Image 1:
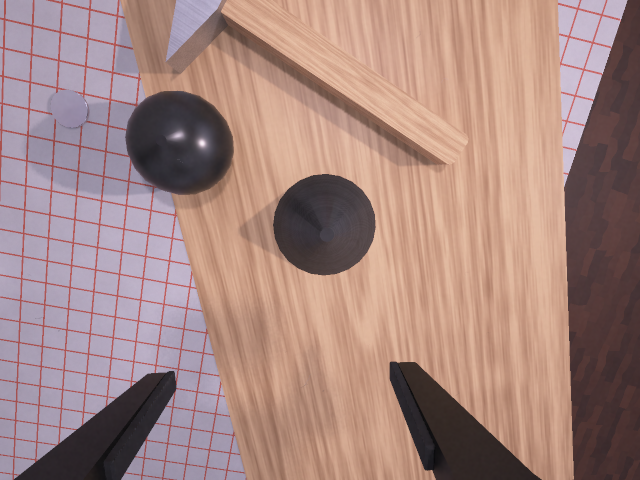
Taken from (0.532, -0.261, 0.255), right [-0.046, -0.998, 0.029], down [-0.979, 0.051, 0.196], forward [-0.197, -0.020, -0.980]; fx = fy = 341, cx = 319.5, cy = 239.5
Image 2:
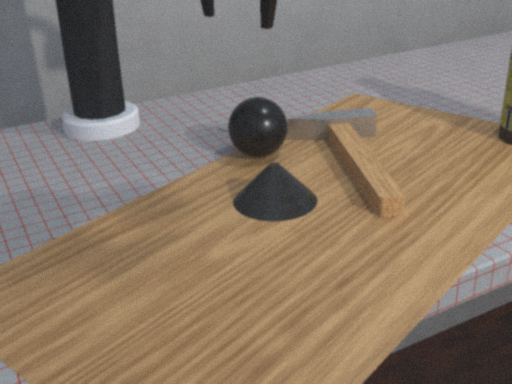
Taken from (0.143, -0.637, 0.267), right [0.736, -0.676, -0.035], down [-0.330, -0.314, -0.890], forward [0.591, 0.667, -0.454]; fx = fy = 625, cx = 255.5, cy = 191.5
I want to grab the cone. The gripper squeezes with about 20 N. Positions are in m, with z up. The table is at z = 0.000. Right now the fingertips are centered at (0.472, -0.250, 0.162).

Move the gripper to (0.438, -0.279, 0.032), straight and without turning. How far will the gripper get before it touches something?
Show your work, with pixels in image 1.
Path of the gripper's tip: (283, 374) to (343, 307)
Height above the table: 0.162 m to 0.032 m
Nothing is in the way.
Answer: All the way

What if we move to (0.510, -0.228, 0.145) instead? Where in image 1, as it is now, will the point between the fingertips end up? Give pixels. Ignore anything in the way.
(213, 244)

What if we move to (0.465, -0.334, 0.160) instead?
(553, 378)

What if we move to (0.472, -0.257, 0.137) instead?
(306, 334)

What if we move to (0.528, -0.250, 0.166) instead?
(267, 188)

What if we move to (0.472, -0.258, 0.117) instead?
(309, 313)

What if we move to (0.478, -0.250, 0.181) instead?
(275, 401)
